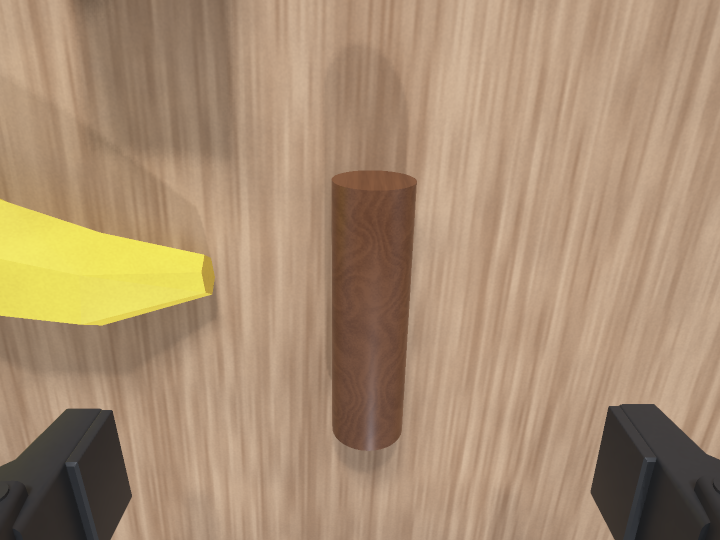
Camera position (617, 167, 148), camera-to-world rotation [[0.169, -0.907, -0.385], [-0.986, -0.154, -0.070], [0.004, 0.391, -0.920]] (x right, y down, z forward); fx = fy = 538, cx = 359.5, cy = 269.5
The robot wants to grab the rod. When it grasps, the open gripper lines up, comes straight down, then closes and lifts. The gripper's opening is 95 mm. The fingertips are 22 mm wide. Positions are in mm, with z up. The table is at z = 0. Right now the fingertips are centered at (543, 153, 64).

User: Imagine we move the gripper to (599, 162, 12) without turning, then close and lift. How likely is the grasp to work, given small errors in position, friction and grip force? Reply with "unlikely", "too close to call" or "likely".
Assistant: unlikely

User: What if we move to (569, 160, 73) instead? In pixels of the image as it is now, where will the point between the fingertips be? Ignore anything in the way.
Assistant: (345, 362)

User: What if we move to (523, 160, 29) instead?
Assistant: (325, 416)
